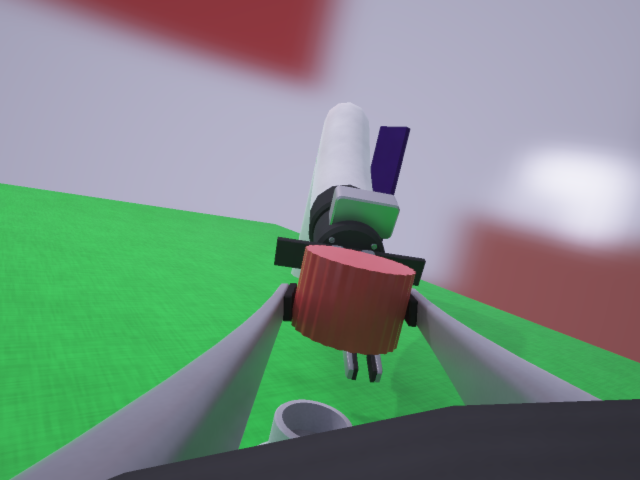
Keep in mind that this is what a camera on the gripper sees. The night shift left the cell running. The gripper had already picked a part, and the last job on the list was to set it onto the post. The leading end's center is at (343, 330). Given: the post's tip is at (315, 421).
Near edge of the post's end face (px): (309, 444)
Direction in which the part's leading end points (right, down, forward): [-0.21, 0.97, 0.12]
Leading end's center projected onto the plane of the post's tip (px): (320, 424)
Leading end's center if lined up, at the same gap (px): (337, 328)
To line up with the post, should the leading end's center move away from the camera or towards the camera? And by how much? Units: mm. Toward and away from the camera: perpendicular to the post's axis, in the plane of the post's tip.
0.8 mm away
